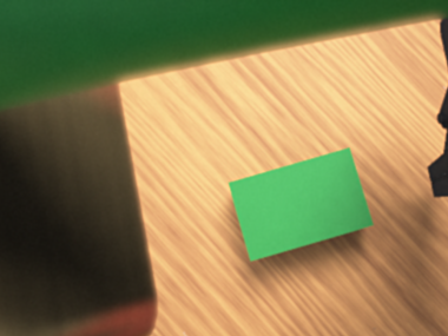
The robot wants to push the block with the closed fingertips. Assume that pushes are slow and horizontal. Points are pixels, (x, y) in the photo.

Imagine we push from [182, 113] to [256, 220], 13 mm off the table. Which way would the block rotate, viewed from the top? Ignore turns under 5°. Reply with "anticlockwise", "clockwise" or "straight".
anticlockwise
